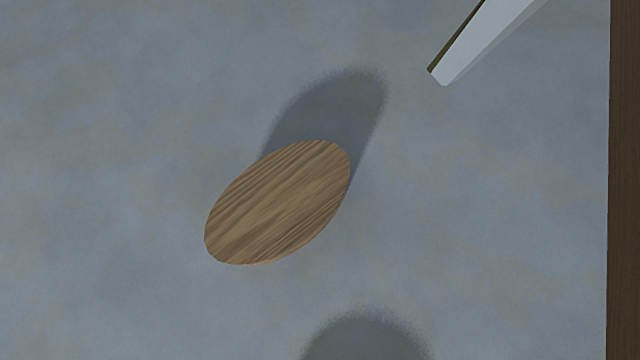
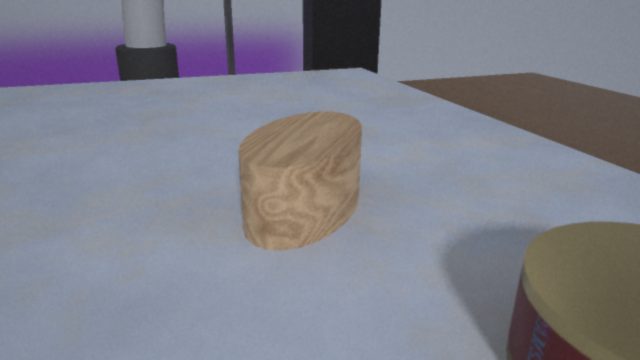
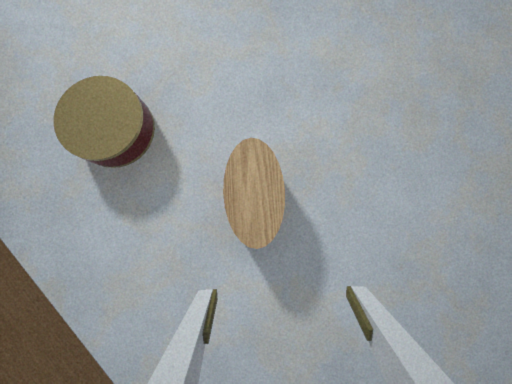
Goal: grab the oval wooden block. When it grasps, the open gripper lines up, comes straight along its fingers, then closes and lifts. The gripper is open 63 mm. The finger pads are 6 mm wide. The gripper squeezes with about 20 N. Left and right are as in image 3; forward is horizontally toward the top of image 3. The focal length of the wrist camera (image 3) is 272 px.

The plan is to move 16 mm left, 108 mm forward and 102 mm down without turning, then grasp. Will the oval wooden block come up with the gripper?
No.

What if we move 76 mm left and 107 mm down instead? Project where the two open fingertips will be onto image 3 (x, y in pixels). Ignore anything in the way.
[150, 265] and [221, 263]

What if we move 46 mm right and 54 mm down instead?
[296, 275] and [387, 273]
